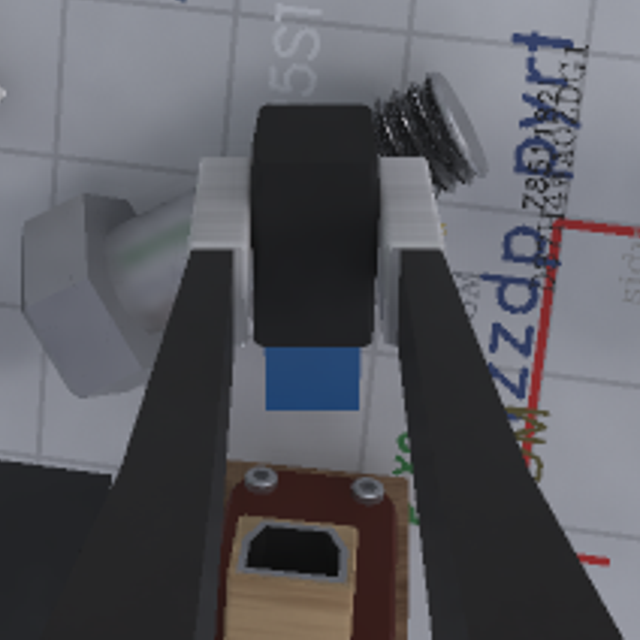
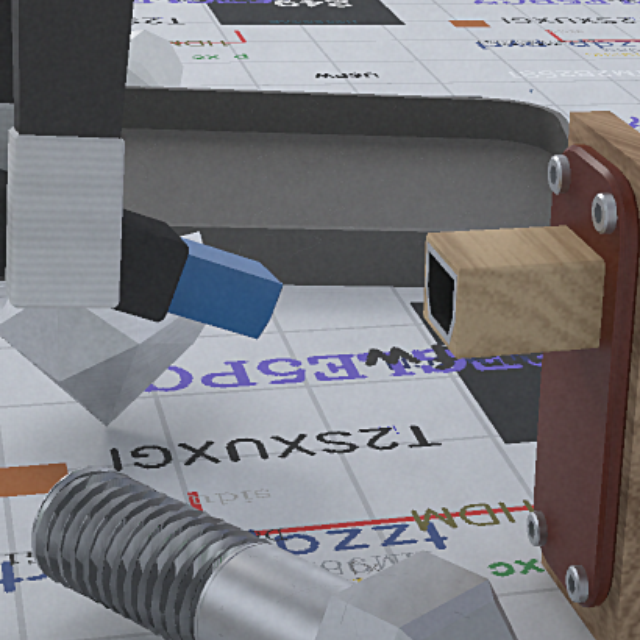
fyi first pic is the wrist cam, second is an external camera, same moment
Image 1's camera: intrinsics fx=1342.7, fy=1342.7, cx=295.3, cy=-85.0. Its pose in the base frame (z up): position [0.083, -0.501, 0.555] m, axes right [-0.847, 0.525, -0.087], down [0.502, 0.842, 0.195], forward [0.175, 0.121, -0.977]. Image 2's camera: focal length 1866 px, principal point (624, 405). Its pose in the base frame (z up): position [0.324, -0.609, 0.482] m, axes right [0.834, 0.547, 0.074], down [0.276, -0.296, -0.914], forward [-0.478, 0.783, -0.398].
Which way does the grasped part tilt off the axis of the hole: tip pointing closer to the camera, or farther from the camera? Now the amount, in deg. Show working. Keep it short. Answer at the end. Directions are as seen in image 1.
If it were straight, the grasped part would be seen about 59° from end-on
It's seen about 37° from end-on
Its back end leans 59 - 37 = 22° closer to the camera, so its tip points farther from the camera
Answer: 22° farther
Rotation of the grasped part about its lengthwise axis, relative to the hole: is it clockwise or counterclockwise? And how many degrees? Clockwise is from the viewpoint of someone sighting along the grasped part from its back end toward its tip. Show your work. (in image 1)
Across its tip, its midline runs from (266, 384) to (357, 384)
Matched to the hole, that would run from (266, 380) to (357, 388)
So it's rolled about 6° counterclockwise
Answer: 6° counterclockwise
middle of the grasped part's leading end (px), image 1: (311, 384)
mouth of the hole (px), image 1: (294, 550)
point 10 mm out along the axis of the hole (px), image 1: (298, 488)
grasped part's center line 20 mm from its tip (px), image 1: (313, 286)
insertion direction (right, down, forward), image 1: [-0.06, 0.98, 0.20]
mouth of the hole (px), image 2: (440, 295)
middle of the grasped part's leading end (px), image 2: (261, 302)
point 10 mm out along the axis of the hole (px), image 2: (375, 299)
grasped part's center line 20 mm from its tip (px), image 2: (128, 261)
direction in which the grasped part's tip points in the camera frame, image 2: [0.83, 0.26, 0.50]
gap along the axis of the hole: 26.5 mm
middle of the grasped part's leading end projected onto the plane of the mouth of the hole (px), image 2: (438, 291)
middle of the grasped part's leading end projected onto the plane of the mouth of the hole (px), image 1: (301, 552)
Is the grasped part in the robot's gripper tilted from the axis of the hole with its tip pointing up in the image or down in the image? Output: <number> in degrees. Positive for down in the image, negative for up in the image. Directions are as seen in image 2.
20
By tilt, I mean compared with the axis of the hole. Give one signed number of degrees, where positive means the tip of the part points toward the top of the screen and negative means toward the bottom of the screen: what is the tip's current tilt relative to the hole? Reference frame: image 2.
-20
